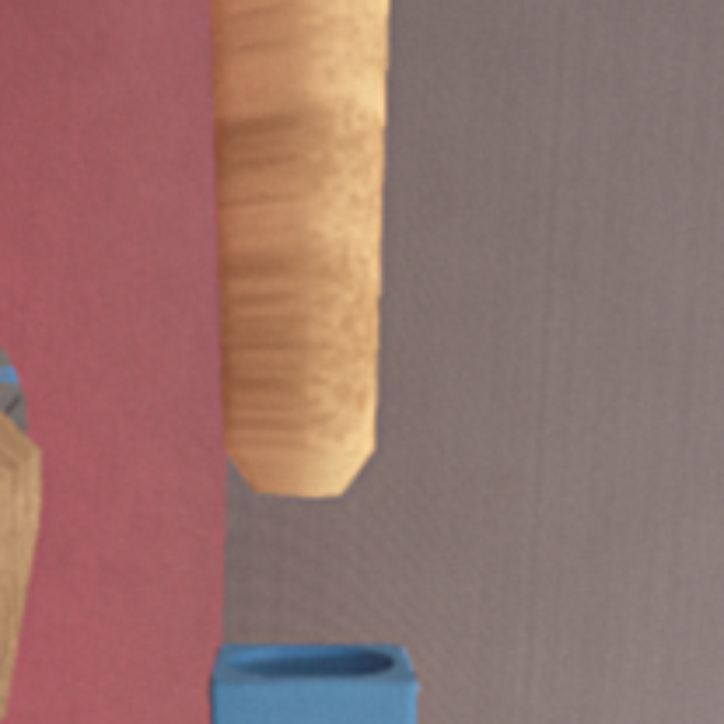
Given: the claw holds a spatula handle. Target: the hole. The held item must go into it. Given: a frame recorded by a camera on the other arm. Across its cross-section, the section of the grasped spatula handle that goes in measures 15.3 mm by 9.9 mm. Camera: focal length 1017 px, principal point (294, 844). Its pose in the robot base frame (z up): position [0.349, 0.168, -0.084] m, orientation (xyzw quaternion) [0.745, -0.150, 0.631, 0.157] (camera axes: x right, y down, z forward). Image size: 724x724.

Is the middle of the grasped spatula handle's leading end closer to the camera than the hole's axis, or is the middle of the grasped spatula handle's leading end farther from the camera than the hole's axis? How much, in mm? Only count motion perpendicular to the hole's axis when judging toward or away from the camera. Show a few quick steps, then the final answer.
Leading end at (297, 491), hole at (311, 661)
Gap along the axis ≈ 16.0 mm
Pushed straight in, it lands at (296, 653)
Its miss has a component of 7.6 px farther from the camera
Scale that way ≈ 2.55 px/mm
Offset = 7.6 / 2.55 = 3.0 mm
=> 3.0 mm farther

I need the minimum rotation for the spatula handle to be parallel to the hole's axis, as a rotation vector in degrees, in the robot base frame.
[0, 0, 0]

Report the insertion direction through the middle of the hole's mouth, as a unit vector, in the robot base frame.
[0.00, -1.00, -0.02]

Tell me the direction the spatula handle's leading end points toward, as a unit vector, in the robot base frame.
[0.00, -1.00, -0.02]

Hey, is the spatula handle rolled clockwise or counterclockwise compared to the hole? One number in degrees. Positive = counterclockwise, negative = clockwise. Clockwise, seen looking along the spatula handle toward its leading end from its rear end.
-35

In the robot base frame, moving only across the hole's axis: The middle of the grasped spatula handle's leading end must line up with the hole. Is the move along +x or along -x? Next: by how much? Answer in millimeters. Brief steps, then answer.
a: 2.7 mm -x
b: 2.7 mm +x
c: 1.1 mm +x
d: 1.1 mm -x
Move right ≈ 1.5 mm, along [0.15, -0.02, 0.99]
Move farther from the camera ≈ -3.0 mm, along [0.99, 0.00, -0.15]
x: 1.5 × 0.15 + -3.0 × 0.99 = -2.7 mm
=> a

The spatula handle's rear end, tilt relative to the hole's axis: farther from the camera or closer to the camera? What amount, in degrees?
0 deg

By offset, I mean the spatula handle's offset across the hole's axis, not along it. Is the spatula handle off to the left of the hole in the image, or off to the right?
It's off to the left.

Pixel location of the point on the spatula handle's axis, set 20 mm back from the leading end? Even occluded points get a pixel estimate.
(297, 254)

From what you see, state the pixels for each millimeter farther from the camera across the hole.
2.6

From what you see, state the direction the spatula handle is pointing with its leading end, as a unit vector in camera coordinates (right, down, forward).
[0.00, 0.90, 0.43]

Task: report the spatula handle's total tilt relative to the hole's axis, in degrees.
0
